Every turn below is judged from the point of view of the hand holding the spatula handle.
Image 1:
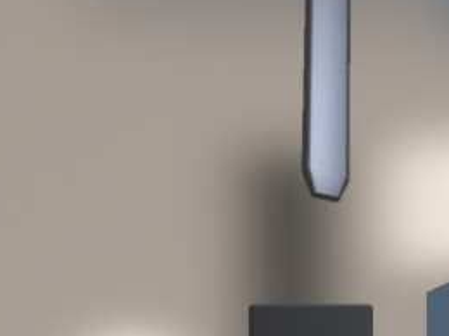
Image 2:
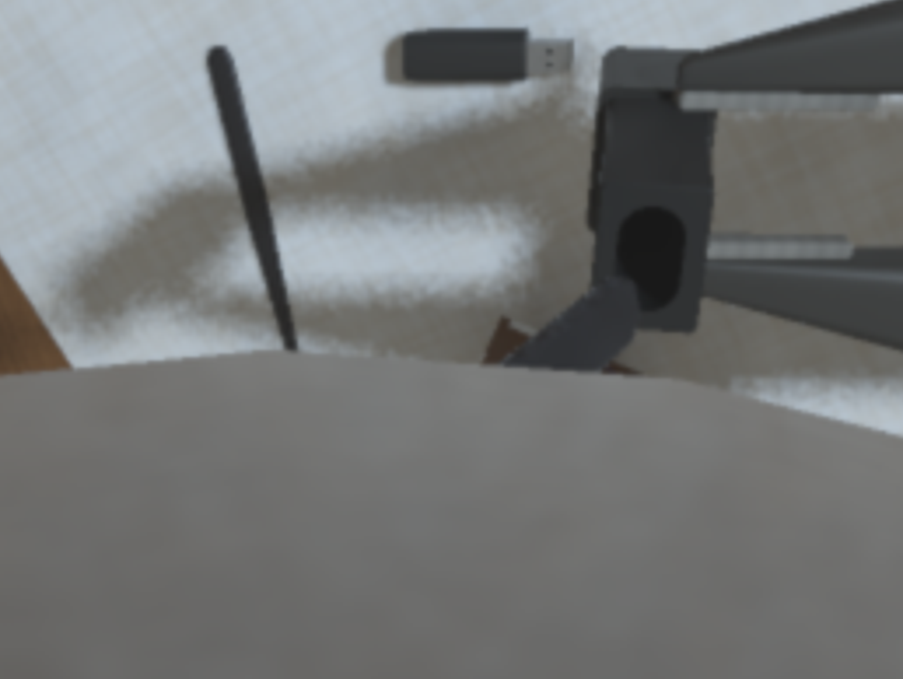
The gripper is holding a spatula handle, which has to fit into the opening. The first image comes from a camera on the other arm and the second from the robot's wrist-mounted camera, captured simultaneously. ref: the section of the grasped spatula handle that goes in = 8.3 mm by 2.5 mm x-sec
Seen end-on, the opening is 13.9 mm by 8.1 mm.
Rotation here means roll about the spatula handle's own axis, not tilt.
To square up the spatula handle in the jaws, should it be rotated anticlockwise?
no
